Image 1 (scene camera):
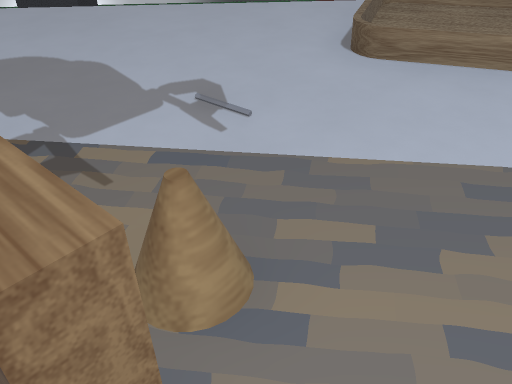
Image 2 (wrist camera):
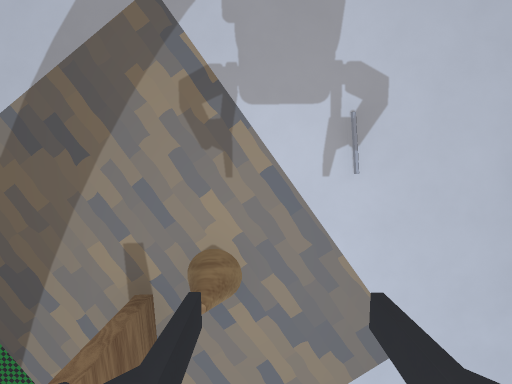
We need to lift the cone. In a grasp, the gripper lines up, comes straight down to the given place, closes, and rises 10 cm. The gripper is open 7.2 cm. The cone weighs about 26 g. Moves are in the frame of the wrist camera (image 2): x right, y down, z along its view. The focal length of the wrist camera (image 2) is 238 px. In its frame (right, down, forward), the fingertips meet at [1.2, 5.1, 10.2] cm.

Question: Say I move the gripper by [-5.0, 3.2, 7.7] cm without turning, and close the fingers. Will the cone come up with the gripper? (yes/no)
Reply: yes

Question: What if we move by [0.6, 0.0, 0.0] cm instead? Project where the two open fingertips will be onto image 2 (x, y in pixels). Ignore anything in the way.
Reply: [215, 311] and [383, 311]

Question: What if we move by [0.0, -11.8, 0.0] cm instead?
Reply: [201, 37] and [369, 34]

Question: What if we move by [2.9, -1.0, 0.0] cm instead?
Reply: [268, 286] and [437, 287]
